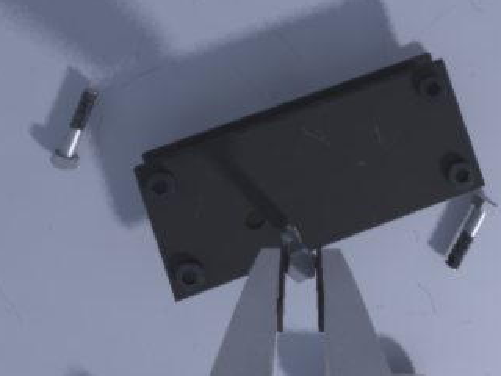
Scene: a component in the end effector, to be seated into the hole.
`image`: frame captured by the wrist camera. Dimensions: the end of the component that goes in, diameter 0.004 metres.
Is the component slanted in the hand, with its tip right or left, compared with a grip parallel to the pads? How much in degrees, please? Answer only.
left, 8.8°
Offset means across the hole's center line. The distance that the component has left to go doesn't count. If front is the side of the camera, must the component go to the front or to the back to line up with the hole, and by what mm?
To the front, 3.3 mm.
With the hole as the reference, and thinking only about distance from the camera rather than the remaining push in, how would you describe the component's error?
Further from the camera than the target
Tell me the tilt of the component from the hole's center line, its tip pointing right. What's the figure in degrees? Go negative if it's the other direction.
-4.7
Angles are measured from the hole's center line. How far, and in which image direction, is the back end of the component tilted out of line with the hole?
4.7° to the right
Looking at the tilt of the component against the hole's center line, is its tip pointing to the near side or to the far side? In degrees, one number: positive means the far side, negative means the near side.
3.0
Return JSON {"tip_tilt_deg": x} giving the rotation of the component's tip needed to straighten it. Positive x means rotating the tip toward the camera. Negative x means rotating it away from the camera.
{"tip_tilt_deg": 3.0}
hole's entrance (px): [254, 219]
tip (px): [289, 233]
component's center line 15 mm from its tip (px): [298, 257]
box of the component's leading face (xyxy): [280, 224, 297, 241]
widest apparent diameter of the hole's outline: 18 px
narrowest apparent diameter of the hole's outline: 17 px
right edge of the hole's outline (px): [263, 218]
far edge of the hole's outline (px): [255, 228]
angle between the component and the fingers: 10.9°
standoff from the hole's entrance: 0.0019 m
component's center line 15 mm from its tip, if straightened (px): [292, 261]
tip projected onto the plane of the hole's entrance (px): [288, 230]
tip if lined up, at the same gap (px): [254, 222]
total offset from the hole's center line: 0.0088 m
